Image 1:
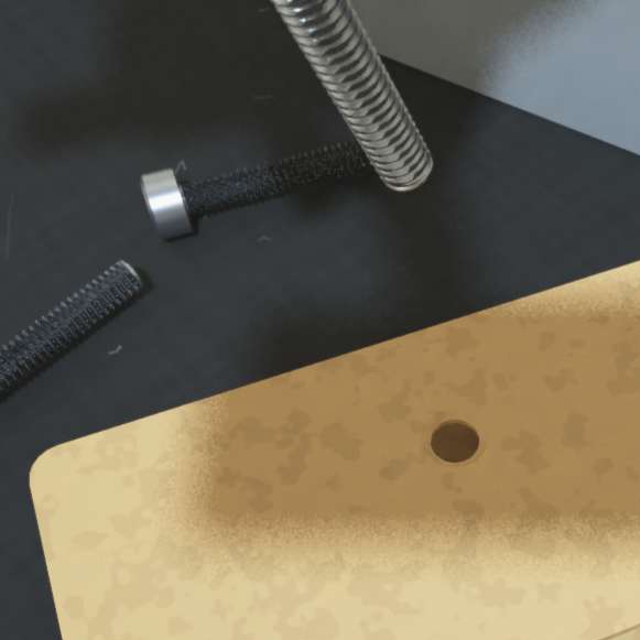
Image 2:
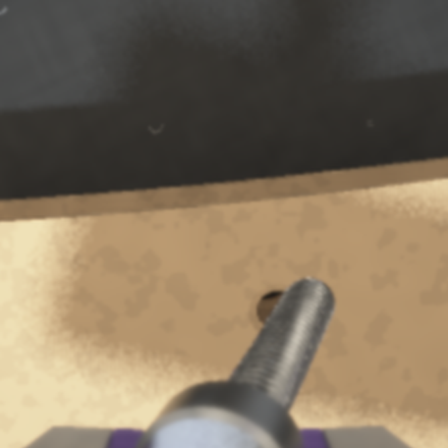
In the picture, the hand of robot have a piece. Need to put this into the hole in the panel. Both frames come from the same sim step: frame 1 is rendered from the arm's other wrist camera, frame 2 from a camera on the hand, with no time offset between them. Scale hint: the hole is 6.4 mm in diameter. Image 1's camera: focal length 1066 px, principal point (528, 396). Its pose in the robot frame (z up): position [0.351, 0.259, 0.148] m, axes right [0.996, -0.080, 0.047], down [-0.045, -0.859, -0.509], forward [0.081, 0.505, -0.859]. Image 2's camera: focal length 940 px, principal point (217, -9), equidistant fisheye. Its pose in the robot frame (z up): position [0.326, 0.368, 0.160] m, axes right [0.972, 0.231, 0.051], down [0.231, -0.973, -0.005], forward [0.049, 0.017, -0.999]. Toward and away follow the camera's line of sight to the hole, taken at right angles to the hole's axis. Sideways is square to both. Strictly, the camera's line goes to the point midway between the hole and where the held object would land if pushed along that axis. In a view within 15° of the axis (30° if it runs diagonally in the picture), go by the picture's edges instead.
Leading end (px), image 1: (407, 169)
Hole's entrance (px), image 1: (454, 437)
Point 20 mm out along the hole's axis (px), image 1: (452, 354)
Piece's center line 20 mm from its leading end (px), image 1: (331, 36)
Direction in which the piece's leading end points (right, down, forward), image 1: [0.25, 0.42, 0.88]
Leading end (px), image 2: (309, 302)
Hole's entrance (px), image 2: (278, 311)
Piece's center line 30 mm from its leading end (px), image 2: (247, 414)
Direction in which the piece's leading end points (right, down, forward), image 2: [0.25, 0.01, 0.97]
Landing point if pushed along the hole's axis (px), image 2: (273, 224)
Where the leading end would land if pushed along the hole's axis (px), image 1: (421, 354)
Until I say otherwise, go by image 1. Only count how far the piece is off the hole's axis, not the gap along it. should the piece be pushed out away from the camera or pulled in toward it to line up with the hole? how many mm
pulled in toward the camera, 13.2 mm
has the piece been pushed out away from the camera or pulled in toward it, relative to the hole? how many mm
pushed out away from the camera, 13.2 mm
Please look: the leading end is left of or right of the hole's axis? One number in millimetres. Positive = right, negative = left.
-3.9
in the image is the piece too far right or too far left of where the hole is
too far left
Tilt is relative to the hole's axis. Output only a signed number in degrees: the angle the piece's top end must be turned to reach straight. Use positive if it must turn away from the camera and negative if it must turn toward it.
4
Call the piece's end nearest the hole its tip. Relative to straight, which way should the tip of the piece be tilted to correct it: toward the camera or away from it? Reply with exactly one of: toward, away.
toward
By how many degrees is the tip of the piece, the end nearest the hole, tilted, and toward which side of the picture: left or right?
17° to the right
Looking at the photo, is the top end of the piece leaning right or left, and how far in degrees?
Left, 17°
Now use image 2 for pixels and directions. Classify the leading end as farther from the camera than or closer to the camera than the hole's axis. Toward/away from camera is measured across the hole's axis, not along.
Closer
